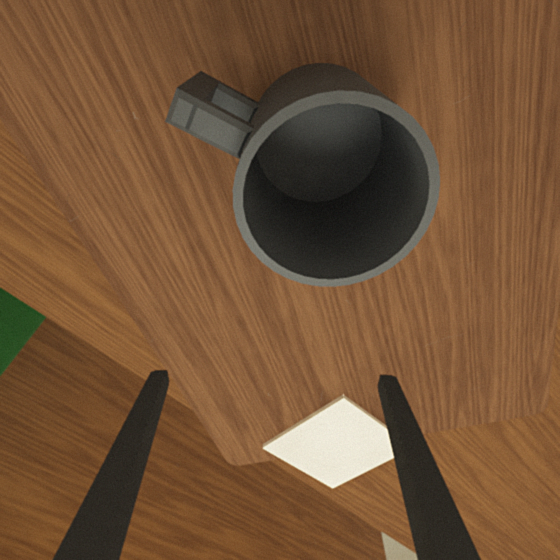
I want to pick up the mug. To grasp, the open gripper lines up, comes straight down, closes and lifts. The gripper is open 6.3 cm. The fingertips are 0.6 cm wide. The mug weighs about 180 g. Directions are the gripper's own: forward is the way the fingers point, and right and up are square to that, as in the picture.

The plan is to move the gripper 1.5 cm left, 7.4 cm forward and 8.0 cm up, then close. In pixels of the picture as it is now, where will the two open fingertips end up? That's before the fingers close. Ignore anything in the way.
(145, 46) and (330, 51)

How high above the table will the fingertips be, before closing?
5.5 cm

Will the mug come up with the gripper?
No.

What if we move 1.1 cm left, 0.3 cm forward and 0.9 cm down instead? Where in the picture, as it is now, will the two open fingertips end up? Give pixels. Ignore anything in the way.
(140, 388) and (338, 392)

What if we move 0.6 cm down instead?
(170, 388) and (375, 392)
